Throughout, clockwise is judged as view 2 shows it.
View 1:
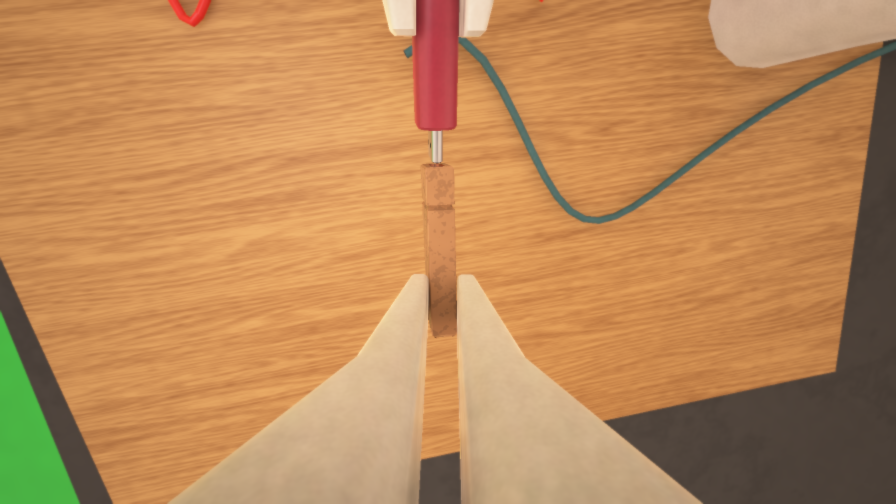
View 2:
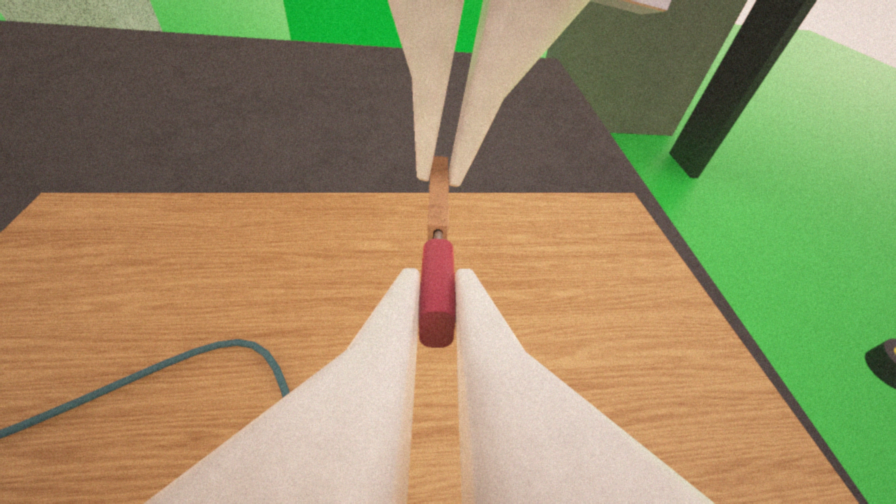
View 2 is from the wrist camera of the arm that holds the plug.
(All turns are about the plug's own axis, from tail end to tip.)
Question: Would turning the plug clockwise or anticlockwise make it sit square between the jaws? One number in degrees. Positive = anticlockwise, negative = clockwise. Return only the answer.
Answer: 2.1
